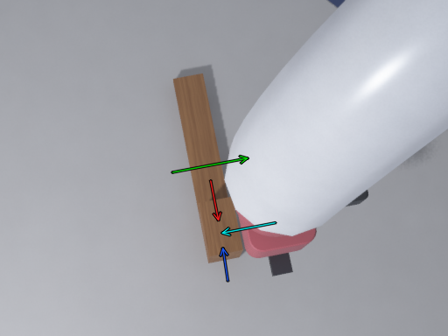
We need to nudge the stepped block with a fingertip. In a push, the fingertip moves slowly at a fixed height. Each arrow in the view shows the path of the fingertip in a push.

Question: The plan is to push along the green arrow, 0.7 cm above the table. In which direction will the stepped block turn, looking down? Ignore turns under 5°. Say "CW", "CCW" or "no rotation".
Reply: CW
